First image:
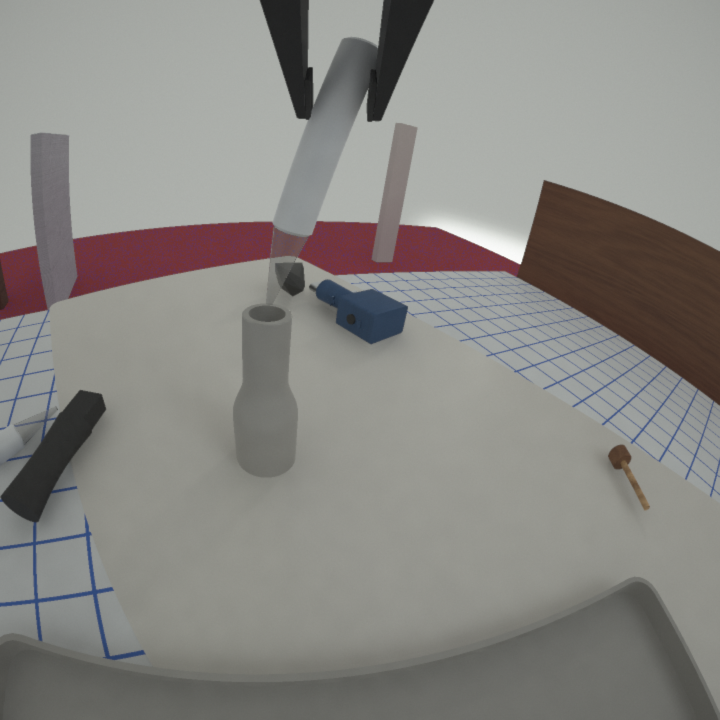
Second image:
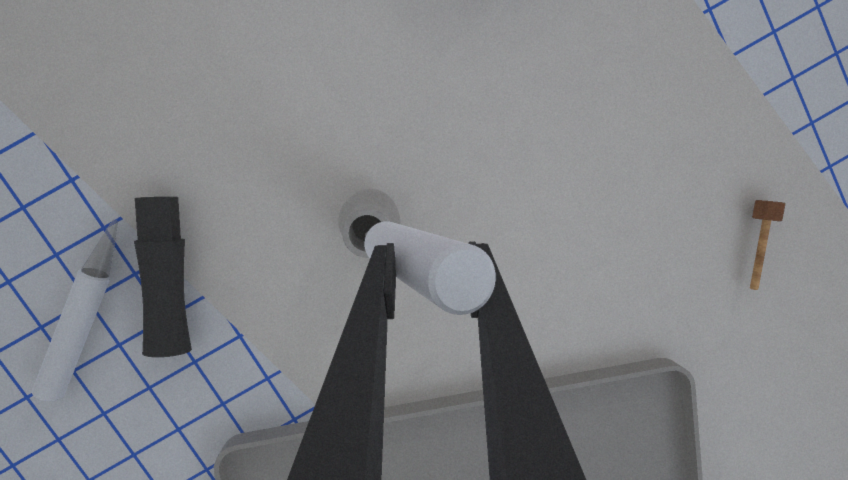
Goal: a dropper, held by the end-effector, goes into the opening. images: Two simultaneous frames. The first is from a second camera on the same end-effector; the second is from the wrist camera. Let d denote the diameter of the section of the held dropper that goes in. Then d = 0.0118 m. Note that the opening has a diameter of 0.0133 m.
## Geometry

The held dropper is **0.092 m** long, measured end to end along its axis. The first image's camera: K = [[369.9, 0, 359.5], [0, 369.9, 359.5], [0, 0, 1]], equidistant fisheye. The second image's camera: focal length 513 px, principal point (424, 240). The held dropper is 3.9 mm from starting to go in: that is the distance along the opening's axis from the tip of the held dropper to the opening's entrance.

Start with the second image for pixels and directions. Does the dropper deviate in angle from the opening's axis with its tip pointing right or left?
left
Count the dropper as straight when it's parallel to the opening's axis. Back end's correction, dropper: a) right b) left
b
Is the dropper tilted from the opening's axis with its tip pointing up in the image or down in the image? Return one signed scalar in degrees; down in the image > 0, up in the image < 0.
1
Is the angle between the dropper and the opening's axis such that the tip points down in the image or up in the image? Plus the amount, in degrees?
1° down
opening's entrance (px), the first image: (267, 313)
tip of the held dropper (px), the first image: (269, 303)
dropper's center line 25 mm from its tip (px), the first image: (289, 236)
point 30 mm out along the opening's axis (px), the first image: (272, 230)
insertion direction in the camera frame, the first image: [-0.15, 0.84, 0.52]
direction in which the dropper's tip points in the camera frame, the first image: [-0.36, 0.81, 0.46]
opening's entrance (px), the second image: (367, 233)
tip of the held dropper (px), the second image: (368, 235)
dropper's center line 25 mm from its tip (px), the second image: (384, 242)
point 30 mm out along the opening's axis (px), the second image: (365, 244)
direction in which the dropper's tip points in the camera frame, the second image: [-0.29, -0.10, 0.95]
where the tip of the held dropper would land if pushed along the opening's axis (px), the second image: (368, 233)
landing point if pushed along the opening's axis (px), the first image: (268, 313)
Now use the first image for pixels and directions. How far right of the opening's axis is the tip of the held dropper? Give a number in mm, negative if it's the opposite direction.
0.5
